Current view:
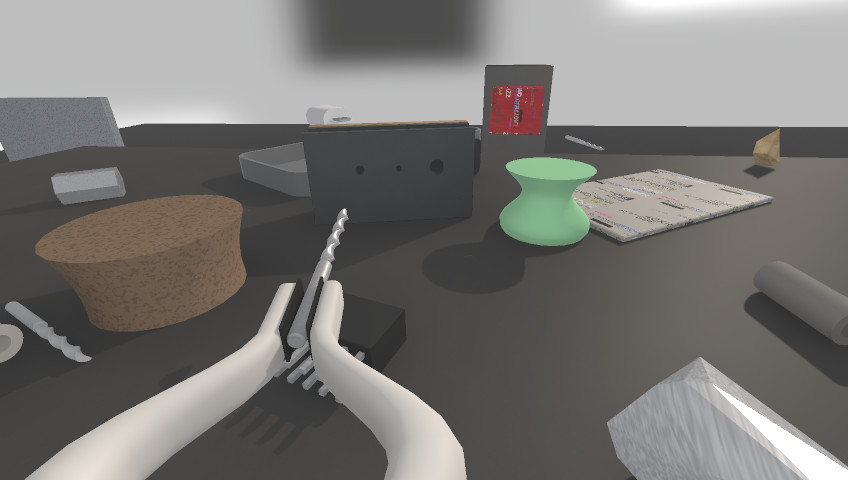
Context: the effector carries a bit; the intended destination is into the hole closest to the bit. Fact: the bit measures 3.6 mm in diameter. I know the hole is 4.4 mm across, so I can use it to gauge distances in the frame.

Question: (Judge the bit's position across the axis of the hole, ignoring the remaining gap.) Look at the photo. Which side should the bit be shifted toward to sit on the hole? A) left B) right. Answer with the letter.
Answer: B

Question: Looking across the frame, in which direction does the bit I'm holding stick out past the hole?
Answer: To the left.

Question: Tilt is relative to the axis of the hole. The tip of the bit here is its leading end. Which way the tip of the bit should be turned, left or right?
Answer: It should be turned to the left.

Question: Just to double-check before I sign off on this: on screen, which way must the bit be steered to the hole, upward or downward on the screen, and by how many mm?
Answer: Downward, 2 mm

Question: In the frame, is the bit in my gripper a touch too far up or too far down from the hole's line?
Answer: up

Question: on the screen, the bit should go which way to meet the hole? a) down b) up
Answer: a
